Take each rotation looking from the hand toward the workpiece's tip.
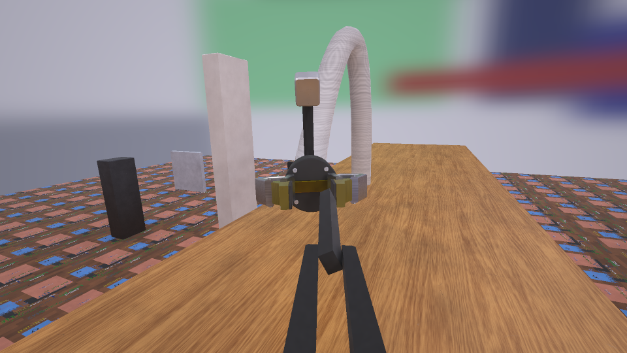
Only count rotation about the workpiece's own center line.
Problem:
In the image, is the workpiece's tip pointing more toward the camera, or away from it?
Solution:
away
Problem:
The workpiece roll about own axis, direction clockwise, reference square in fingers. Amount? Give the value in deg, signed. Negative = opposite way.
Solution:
-28
